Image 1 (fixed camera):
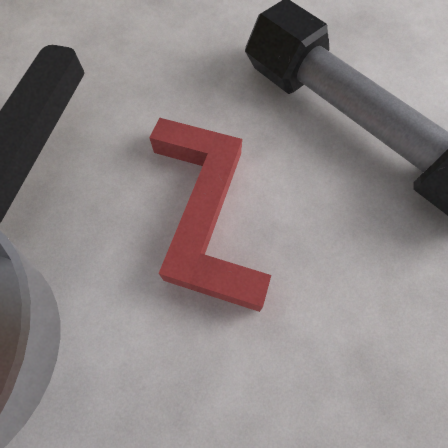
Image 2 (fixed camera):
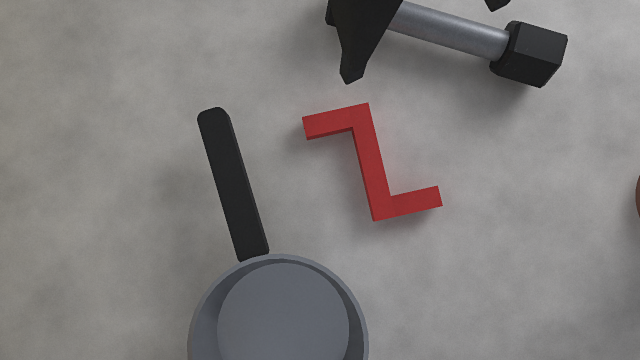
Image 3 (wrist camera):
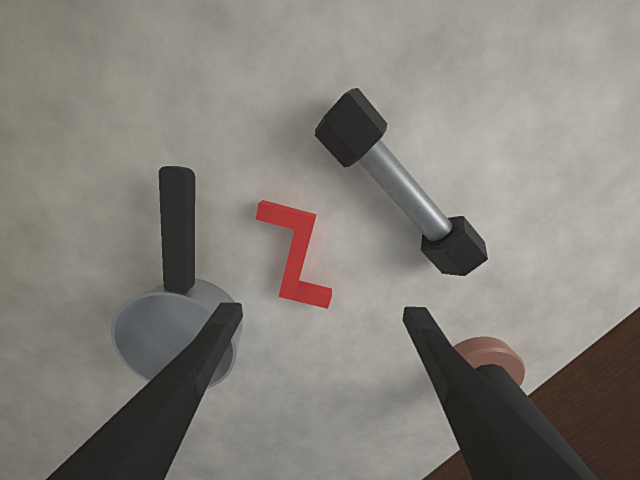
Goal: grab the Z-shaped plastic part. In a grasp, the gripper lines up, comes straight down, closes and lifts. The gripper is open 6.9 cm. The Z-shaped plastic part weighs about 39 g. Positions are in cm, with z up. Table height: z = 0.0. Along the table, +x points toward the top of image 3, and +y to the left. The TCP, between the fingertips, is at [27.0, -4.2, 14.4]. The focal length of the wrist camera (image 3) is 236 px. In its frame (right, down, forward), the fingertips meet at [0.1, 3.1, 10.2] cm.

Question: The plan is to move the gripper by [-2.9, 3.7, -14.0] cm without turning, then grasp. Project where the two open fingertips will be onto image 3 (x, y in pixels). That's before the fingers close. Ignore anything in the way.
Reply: [254, 251] and [321, 252]

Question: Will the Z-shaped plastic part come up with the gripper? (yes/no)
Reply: yes
